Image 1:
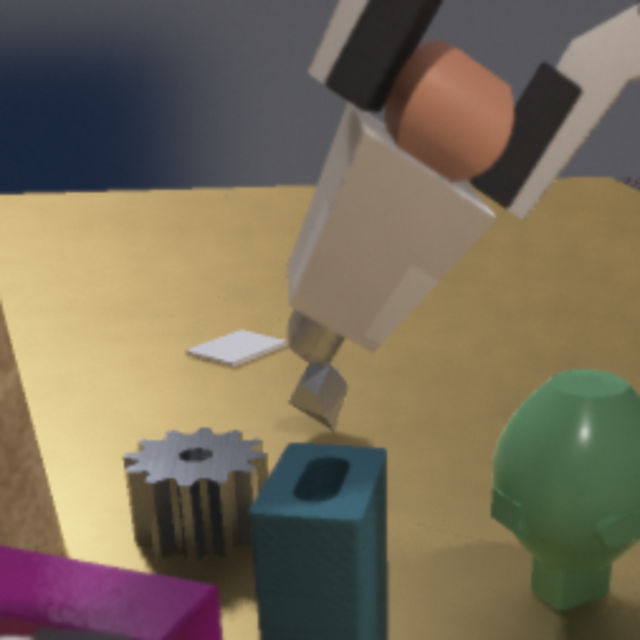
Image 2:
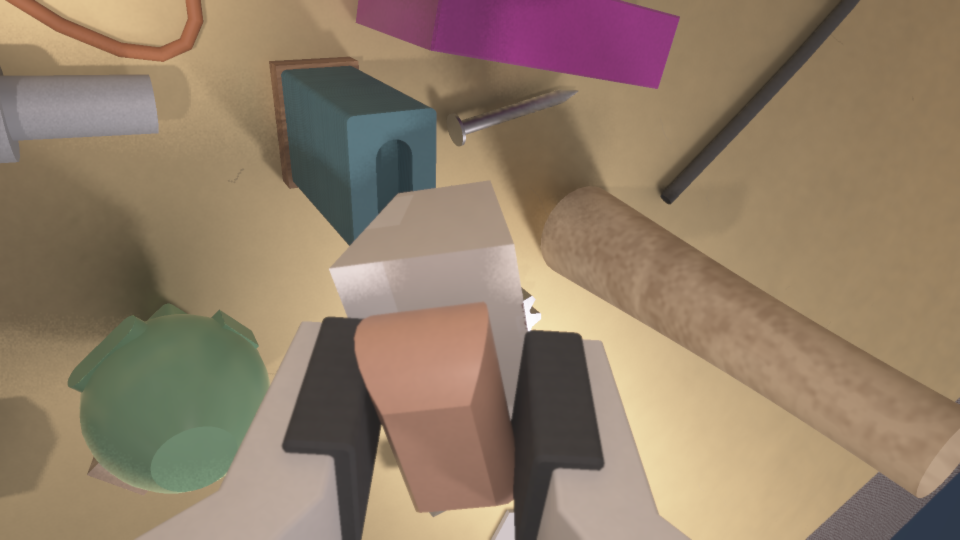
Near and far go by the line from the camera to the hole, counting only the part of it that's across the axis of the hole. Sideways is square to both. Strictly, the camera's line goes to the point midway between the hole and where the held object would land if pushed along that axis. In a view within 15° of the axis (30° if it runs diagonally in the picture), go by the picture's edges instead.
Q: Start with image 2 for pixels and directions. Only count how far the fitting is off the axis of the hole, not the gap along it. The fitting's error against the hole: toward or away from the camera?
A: Away
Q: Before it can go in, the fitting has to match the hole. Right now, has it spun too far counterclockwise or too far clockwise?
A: counterclockwise
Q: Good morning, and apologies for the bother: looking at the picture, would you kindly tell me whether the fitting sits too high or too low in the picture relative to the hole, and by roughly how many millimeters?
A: Too high, by 1 mm
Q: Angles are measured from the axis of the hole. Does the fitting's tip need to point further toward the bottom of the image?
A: Yes
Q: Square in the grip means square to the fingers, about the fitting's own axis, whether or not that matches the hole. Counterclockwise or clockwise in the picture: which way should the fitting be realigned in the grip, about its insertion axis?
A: clockwise
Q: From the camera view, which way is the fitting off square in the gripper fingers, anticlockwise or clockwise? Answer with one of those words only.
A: anticlockwise
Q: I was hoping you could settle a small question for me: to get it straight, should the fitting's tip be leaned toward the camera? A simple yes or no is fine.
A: Yes
